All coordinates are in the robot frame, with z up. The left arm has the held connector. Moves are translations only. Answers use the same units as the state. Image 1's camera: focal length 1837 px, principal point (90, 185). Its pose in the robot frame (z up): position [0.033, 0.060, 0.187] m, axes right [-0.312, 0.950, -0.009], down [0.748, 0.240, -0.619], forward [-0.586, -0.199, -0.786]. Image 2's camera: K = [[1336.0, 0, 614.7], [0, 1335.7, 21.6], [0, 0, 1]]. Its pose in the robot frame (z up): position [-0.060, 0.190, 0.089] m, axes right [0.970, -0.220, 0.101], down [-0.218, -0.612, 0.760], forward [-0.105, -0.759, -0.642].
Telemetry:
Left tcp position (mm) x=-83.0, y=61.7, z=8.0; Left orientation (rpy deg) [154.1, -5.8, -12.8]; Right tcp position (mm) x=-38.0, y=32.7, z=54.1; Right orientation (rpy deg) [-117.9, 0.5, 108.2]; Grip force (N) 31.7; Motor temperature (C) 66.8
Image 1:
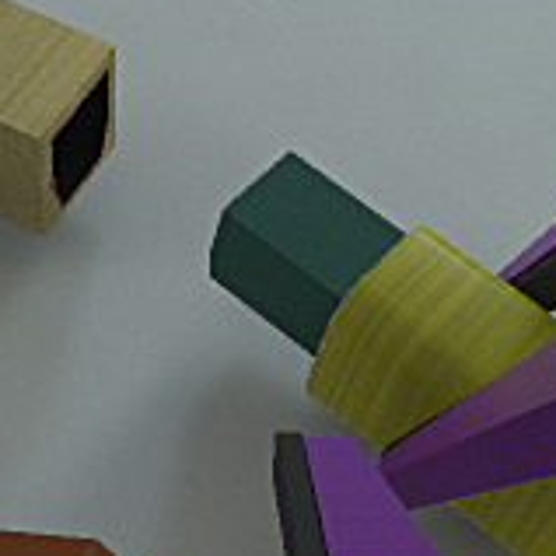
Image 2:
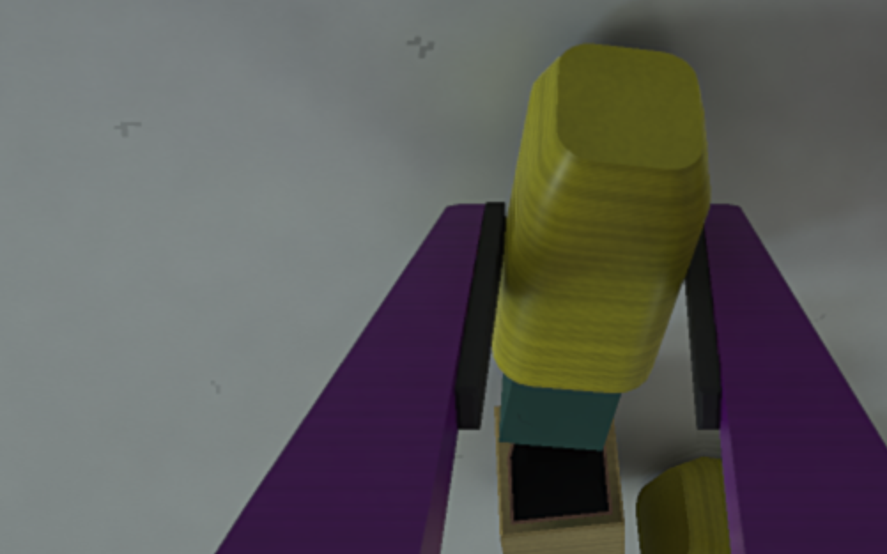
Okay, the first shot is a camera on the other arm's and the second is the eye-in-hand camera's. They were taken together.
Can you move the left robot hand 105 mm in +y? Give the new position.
x=-83.0, y=166.7, z=8.0
